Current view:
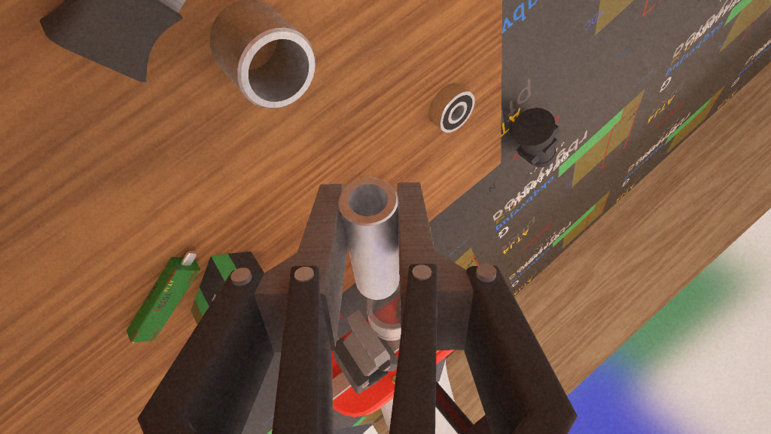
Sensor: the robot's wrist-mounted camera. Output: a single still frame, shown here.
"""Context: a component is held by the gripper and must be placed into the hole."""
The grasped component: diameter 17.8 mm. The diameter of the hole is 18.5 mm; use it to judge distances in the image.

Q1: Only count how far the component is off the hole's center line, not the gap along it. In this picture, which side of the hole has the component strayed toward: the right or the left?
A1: It has strayed toward the left.
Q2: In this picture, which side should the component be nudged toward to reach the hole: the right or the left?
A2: It should be nudged toward the right.
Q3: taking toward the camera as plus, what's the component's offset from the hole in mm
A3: -4.0 mm
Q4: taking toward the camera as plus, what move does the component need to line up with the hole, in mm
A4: +4.0 mm
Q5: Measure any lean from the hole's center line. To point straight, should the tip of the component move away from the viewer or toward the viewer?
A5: away
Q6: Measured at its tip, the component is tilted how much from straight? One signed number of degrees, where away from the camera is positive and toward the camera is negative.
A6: -7.0°
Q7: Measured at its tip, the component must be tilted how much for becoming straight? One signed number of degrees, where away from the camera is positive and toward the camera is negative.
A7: +7.0°
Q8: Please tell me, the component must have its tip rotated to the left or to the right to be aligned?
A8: To the left.
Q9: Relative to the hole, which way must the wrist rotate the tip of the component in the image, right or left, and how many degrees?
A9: Left, 1.8 degrees
